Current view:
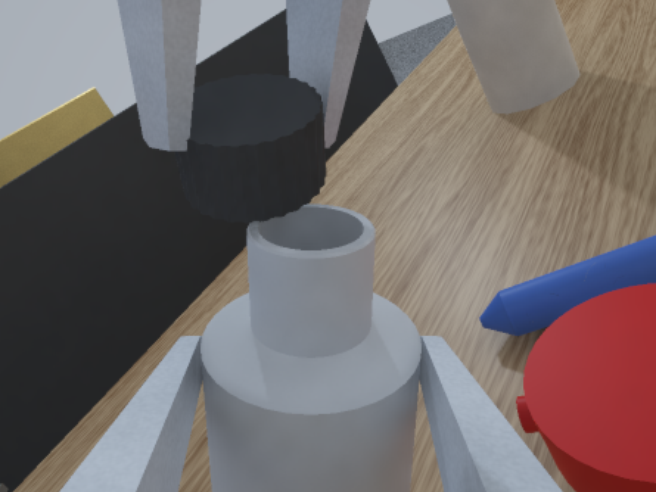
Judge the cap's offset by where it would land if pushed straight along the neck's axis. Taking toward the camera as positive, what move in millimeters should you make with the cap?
12 mm

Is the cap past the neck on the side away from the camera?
Yes

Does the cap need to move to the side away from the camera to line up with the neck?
No

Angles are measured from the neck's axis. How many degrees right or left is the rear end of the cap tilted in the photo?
4.3° left.

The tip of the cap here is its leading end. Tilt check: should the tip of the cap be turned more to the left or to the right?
left

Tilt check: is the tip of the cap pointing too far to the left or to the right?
right

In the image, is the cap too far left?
Yes

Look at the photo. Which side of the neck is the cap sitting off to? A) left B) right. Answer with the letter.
A

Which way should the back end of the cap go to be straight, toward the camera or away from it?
Away from the camera, by 15.1°.

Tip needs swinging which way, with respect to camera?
Toward the camera.

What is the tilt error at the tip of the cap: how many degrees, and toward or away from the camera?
15.1° away from the camera
